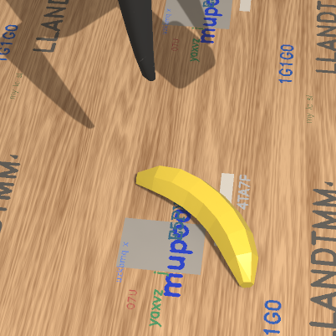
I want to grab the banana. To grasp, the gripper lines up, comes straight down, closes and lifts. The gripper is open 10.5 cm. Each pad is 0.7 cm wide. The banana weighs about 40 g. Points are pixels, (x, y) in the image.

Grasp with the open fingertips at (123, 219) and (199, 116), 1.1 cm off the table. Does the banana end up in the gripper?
No
